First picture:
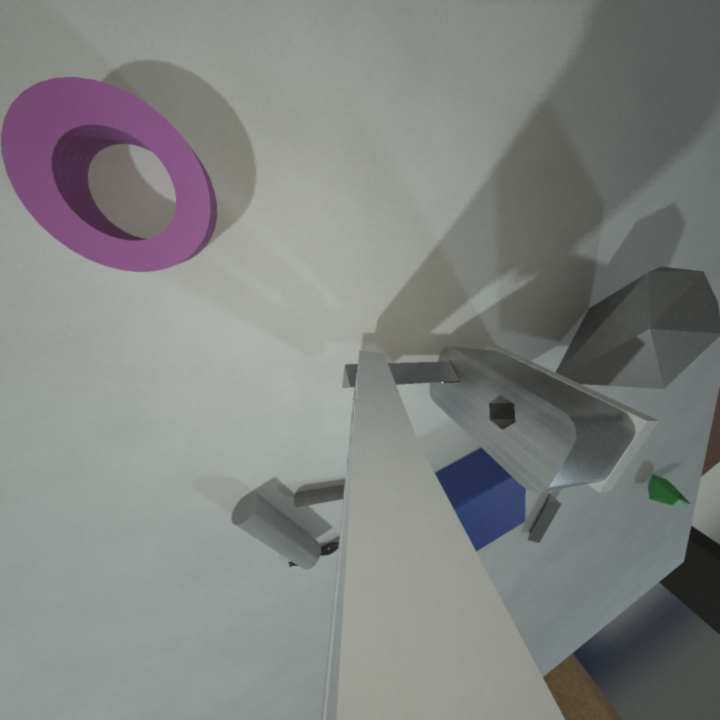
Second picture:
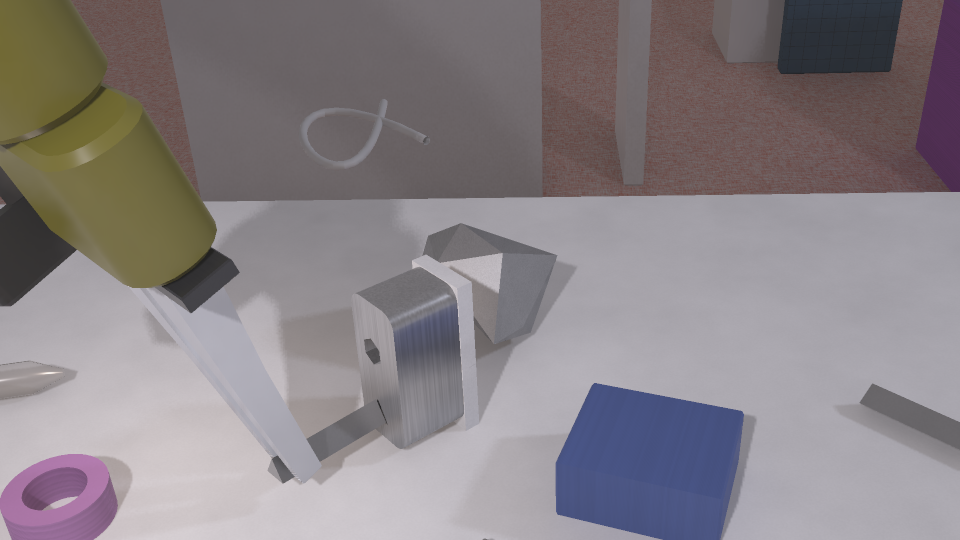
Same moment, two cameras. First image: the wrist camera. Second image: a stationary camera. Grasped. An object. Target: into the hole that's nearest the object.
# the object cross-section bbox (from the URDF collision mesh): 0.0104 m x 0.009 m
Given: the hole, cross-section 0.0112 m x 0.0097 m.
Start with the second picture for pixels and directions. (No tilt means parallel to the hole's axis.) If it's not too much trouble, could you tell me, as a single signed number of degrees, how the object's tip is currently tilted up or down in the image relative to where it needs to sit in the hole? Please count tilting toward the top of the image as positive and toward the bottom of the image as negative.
+3°
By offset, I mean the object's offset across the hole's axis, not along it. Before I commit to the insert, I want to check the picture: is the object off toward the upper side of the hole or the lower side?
It's off toward the upper side in the picture.
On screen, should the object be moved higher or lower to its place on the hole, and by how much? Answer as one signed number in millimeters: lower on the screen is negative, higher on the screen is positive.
-1.1 mm
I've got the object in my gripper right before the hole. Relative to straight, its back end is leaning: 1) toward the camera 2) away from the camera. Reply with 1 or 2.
1
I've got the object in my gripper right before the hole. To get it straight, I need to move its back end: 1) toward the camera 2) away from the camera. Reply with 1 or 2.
2
